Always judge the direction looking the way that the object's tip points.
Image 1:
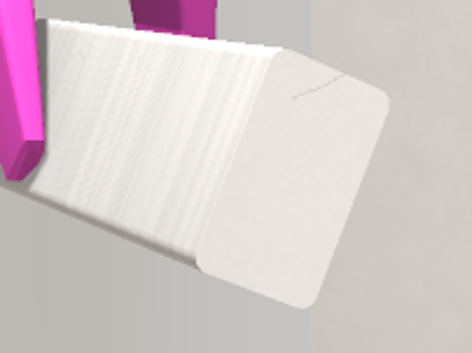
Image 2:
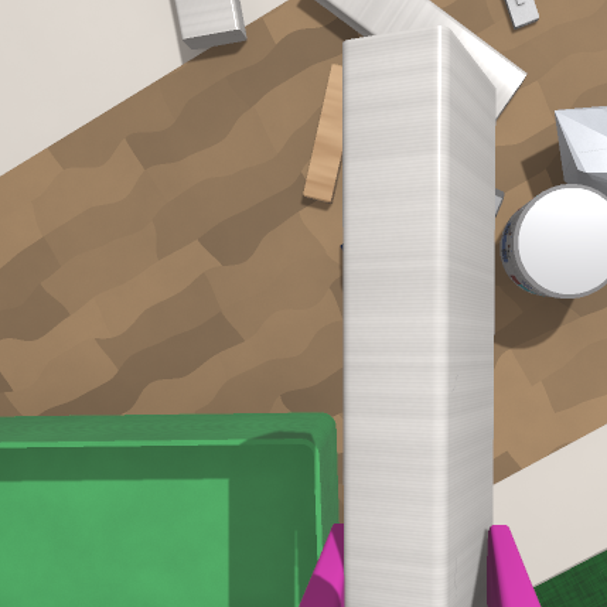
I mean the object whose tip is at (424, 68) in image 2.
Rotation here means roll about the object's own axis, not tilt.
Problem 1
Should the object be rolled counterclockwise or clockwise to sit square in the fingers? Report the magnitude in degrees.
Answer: Clockwise, 20°
